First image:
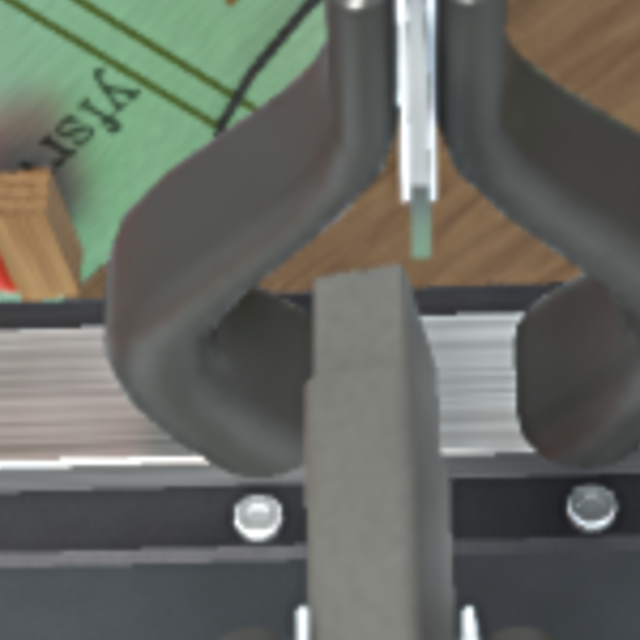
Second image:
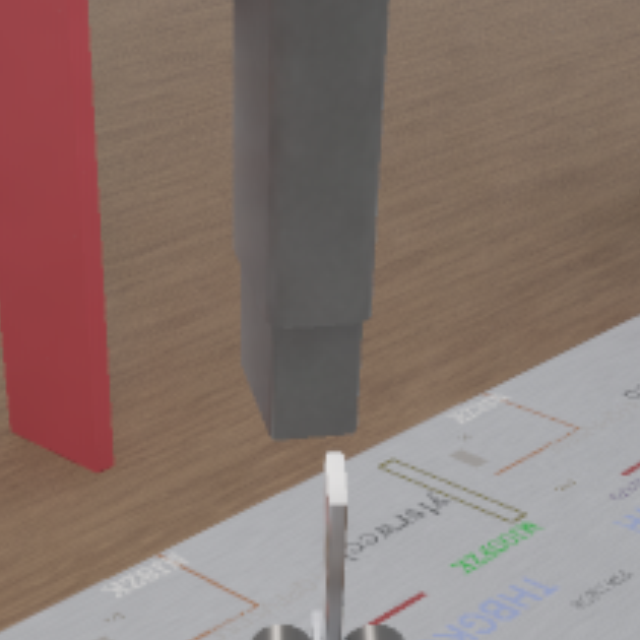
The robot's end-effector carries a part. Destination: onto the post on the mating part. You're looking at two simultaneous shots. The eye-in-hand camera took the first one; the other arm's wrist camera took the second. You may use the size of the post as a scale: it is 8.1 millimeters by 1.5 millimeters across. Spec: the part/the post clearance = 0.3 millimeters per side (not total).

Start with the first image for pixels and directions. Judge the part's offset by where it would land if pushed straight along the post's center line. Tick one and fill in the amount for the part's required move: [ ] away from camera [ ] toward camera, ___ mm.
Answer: Toward camera, 2 mm
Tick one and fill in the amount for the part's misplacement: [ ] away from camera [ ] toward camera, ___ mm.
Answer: Away from camera, 2 mm
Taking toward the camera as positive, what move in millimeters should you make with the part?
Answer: 2 mm
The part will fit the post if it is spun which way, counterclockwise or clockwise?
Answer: clockwise
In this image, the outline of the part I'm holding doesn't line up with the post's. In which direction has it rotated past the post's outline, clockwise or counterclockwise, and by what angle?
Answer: Counterclockwise, 10°.
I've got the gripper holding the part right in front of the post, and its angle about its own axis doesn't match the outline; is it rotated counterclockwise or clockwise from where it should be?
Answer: It's rotated 10° counterclockwise from where it should be.
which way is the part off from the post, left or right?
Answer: left
